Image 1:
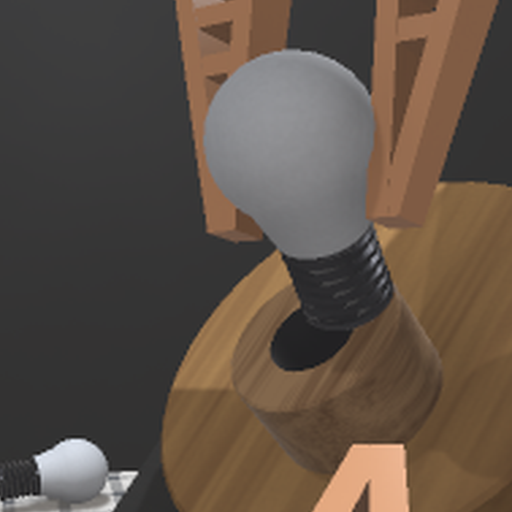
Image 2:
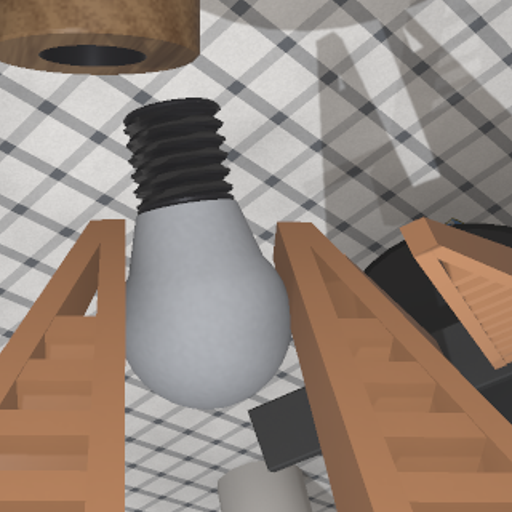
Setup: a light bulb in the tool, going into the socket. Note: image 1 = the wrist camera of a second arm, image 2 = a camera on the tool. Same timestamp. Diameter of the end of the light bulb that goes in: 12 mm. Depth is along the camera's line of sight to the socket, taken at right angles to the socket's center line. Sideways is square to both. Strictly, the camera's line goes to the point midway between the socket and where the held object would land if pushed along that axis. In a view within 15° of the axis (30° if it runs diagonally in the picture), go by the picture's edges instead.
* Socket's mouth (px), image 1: (312, 333)
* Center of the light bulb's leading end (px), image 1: (349, 300)
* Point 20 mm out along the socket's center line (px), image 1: (237, 229)
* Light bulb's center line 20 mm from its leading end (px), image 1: (304, 172)
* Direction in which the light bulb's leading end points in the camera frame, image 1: [0.24, 0.69, 0.69]
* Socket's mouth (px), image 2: (92, 56)
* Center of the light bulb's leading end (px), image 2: (170, 111)
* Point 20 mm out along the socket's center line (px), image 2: (90, 224)
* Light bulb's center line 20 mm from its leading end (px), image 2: (197, 277)
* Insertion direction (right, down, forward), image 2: [0.01, -1.00, 0.04]
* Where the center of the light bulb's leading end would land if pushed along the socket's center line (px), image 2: (171, 58)
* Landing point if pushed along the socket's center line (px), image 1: (371, 333)
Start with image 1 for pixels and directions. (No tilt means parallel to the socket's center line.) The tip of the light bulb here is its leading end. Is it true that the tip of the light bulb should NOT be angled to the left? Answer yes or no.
yes
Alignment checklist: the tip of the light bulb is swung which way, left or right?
left
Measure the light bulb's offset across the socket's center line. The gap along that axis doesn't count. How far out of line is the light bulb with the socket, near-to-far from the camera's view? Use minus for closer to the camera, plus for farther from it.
-6.9 mm
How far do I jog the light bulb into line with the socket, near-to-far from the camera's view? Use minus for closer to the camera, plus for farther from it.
+6.9 mm
